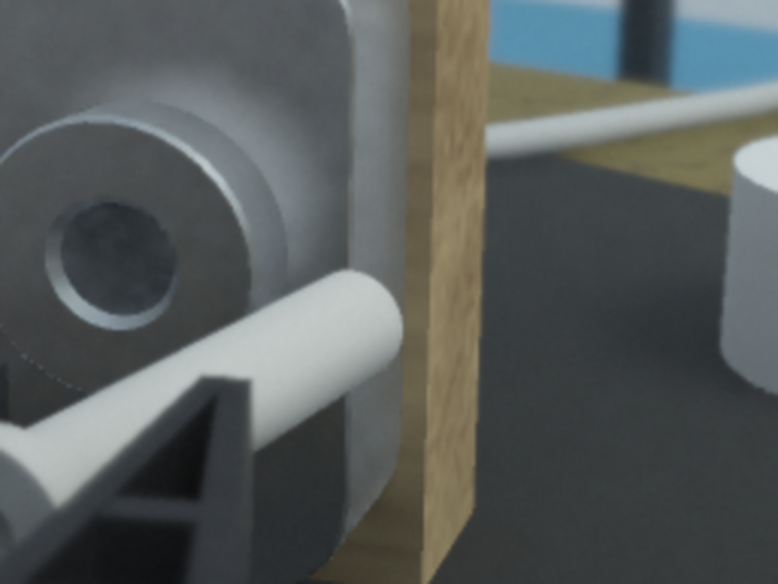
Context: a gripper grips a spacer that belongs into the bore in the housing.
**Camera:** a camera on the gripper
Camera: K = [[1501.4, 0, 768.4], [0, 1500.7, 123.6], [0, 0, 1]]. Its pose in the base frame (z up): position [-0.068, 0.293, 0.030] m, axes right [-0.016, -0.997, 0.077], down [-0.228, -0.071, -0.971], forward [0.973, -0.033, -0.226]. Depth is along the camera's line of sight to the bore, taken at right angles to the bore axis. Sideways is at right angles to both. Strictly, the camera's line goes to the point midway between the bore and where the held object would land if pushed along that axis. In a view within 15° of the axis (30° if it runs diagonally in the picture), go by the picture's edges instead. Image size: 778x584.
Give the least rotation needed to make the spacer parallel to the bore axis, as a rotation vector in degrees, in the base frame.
[0, 0, 11]

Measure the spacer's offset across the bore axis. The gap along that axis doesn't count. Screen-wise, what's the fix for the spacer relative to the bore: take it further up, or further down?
Take it further up on the screen.

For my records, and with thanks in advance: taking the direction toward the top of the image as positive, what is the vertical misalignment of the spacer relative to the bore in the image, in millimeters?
-13.9 mm

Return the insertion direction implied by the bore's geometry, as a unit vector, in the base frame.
[0.99, -0.12, 0.00]

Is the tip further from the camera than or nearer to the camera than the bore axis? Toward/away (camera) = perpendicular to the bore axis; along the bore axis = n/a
Nearer

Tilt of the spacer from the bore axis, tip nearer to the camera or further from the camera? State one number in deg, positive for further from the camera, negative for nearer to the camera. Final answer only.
-9

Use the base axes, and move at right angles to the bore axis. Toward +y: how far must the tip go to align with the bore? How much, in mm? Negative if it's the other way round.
20.8

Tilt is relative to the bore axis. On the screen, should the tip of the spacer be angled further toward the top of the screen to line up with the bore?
Yes

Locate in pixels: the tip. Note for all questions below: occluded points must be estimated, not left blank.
(354, 322)

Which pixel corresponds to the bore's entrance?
(111, 263)

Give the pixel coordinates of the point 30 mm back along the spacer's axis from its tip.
(40, 504)

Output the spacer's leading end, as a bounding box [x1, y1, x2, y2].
[308, 271, 402, 373]

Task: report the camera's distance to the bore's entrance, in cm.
12.5 cm

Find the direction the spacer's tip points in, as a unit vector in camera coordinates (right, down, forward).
[0.29, -0.20, 0.94]

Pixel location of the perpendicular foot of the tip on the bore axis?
(74, 284)

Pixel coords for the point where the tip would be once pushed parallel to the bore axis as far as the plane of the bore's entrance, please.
(380, 298)

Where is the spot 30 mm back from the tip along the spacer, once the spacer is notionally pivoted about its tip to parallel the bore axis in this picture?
(141, 522)
